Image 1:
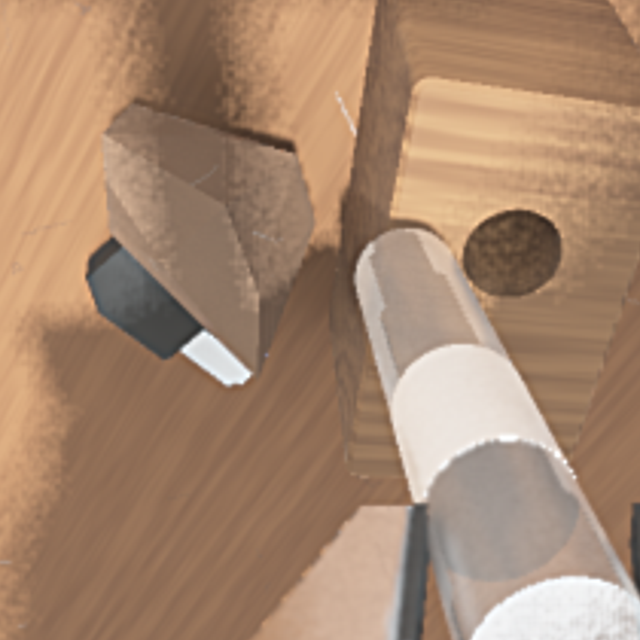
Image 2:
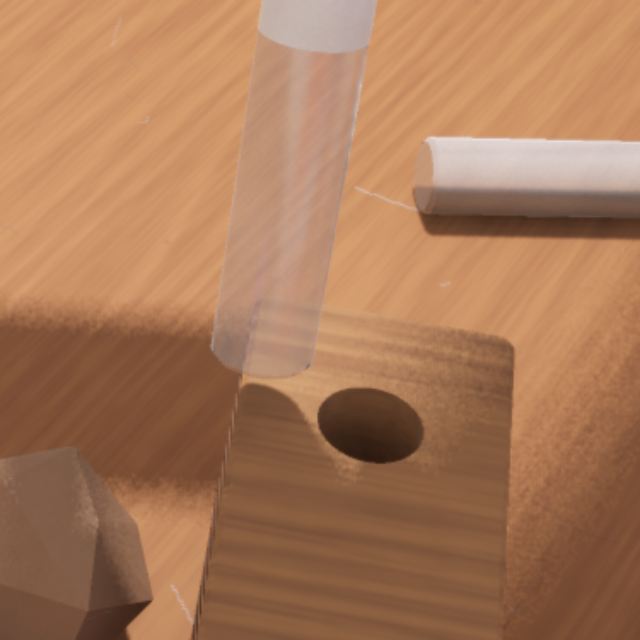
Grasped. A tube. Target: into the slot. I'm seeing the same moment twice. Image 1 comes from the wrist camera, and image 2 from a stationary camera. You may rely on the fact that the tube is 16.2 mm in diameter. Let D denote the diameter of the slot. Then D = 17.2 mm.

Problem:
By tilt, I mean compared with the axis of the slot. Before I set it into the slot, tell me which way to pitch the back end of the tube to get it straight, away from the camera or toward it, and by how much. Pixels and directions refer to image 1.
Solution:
Away from the camera by 15°
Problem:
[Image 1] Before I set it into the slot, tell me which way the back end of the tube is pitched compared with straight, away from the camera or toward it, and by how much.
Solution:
Toward the camera by 15°
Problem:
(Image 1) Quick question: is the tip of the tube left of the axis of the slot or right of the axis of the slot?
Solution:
Left
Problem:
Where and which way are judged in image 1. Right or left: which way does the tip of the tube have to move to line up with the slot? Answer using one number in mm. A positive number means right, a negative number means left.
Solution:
18
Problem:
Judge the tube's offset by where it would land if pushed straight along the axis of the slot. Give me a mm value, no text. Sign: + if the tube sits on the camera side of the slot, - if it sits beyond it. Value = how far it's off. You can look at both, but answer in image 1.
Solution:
8
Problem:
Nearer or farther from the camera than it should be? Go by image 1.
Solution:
nearer
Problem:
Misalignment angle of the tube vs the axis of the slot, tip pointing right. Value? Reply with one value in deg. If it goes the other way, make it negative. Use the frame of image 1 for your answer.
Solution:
-5
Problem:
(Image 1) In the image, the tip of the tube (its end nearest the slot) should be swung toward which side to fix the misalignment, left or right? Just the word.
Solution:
right
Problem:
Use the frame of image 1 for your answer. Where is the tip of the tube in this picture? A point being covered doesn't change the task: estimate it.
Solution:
(406, 277)
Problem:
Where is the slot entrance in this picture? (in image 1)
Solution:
(512, 254)
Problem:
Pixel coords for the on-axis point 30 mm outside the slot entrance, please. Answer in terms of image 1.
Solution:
(548, 362)
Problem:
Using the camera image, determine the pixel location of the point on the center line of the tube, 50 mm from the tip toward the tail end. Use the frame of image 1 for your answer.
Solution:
(455, 399)
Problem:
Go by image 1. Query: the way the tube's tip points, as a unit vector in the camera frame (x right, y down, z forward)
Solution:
[-0.21, -0.45, 0.87]
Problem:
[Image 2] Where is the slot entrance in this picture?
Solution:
(370, 424)
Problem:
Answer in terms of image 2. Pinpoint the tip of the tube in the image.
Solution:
(261, 357)
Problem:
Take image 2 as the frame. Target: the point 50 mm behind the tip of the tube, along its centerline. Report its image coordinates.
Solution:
(310, 53)
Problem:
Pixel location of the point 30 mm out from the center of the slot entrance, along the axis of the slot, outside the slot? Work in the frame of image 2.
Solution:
(408, 283)
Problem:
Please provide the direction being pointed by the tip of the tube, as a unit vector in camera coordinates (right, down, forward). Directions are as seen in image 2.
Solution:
[-0.09, 0.86, 0.50]
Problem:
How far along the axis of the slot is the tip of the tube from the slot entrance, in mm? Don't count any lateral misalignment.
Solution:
10 mm
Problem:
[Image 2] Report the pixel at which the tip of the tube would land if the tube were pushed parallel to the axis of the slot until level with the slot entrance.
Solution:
(251, 402)
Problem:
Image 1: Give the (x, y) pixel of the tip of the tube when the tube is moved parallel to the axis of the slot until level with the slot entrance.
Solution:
(399, 243)
